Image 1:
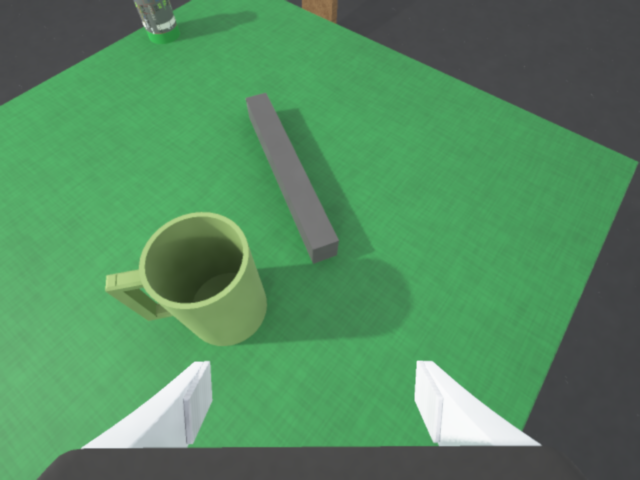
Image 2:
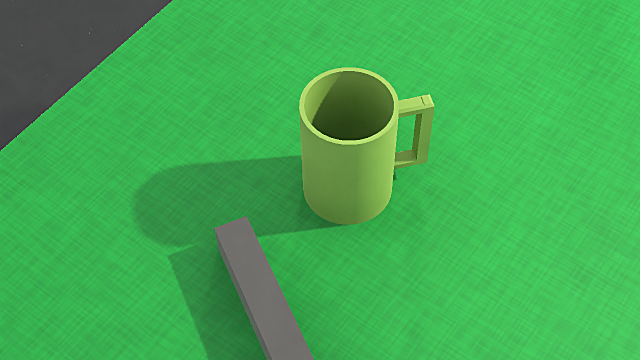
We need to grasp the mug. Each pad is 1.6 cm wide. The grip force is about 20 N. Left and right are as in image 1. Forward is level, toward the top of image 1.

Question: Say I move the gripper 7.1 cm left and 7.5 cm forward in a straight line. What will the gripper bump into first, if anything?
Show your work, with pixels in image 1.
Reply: Path of the gripper's tip: (314, 380) to (167, 212)
Height above the table: 17.3 cm to 17.3 cm
Nothing is in the way.
Answer: Nothing
